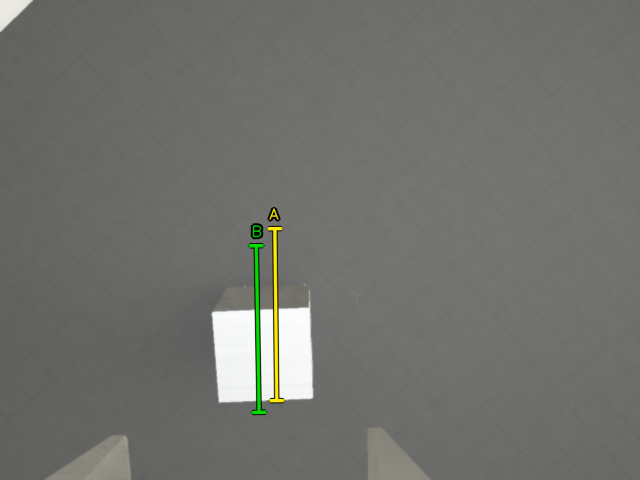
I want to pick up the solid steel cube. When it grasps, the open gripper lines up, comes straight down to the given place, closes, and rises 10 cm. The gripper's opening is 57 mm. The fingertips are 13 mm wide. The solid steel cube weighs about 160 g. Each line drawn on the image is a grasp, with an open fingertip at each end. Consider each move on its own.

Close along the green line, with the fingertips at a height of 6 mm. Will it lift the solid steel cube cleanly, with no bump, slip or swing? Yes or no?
Yes

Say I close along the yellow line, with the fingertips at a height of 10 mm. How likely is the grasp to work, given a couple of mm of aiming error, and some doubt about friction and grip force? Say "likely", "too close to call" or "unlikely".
likely
